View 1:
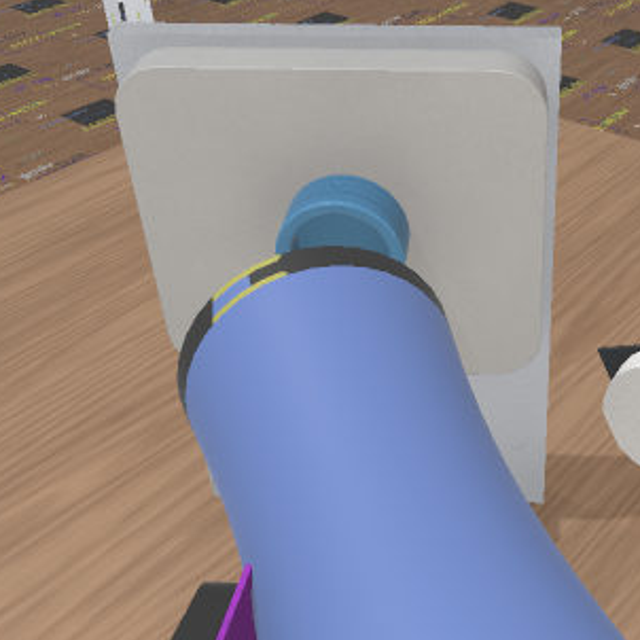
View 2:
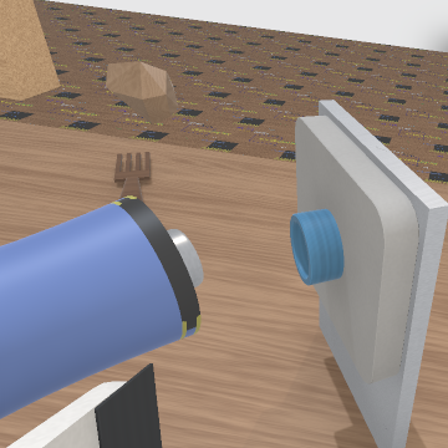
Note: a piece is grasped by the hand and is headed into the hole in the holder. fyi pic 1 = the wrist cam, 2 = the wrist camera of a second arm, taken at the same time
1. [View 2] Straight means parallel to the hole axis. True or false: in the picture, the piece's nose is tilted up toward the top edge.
True
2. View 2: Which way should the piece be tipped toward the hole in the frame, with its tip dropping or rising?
dropping
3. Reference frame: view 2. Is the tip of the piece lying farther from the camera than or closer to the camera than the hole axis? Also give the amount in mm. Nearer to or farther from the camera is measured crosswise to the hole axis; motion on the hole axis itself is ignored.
3.0 mm closer
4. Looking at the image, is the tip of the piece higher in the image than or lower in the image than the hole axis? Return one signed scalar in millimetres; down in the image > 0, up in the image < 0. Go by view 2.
-3.5
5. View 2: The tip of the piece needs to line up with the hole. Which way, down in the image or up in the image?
Down
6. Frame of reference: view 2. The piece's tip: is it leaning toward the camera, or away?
away
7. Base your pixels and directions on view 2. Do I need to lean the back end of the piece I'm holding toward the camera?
No.
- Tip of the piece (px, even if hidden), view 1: (308, 339)
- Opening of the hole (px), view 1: (339, 260)
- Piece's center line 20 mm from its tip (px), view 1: (345, 434)
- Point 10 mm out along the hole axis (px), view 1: (329, 296)
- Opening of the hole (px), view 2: (299, 250)
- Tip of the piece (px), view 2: (187, 256)
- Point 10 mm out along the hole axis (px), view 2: (261, 257)
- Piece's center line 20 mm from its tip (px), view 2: (94, 293)
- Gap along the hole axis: 27.1 mm
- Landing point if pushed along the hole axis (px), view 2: (299, 236)
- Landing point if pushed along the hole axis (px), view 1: (339, 233)
